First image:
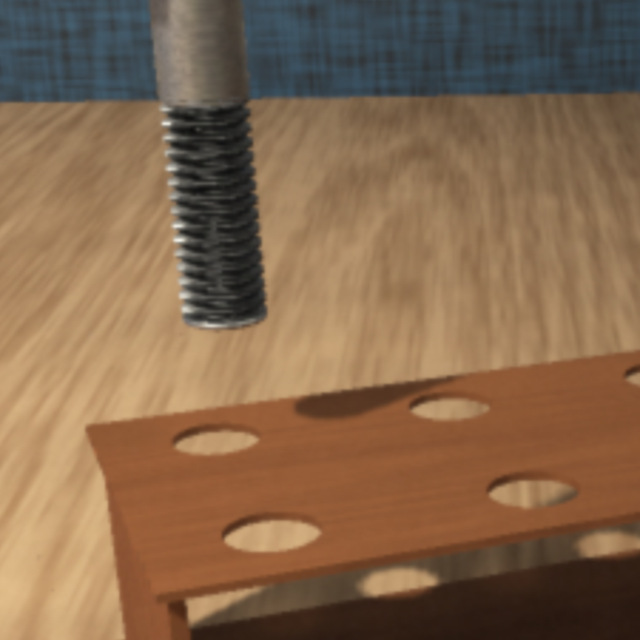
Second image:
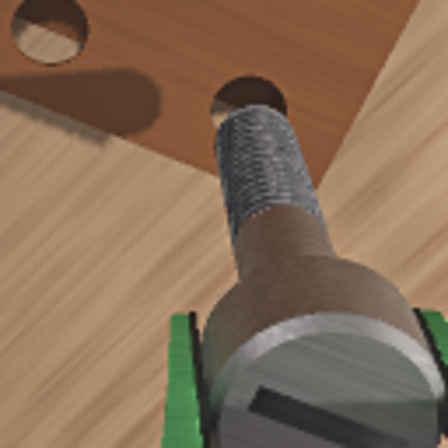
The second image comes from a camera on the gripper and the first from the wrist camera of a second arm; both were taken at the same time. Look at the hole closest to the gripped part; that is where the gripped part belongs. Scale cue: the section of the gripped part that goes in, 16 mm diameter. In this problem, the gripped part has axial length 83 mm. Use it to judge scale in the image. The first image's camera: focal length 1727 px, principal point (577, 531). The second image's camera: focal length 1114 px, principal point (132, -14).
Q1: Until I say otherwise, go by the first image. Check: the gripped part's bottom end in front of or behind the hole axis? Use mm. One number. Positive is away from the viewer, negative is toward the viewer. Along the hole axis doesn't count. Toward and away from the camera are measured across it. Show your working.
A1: The first image: leading end at (225, 318), hole at (216, 438)
The second image: leading end at (254, 140), hole at (248, 111)
Let g be the gap along the axis, d the offset away from the first image's camera, and s the offset to the right in the first image
s ≈ 3.8 mm
In the first image it looks 21.6 mm out along the axis: 0.94 g + 0.35 d = 21.6
In the second image it looks -0.4 mm across the axis (right is positive): -0.75 d - 0.66 s = -0.4
Solving: g = 24.0 mm, d = -2.8 mm
Answer: -2.8
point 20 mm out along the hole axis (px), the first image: (206, 337)
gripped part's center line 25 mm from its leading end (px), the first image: (212, 182)
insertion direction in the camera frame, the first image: [0.01, 0.91, 0.41]
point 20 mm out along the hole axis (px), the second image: (259, 151)
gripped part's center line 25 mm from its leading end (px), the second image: (270, 202)
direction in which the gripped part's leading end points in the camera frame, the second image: [-0.01, -0.30, 0.96]
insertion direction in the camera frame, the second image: [-0.01, -0.30, 0.96]
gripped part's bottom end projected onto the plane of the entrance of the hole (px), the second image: (241, 92)
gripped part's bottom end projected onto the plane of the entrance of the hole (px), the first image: (236, 441)

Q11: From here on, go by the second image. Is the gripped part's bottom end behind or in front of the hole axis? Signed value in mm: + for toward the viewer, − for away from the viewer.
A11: 4.6

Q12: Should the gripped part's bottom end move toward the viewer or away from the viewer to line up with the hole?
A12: away
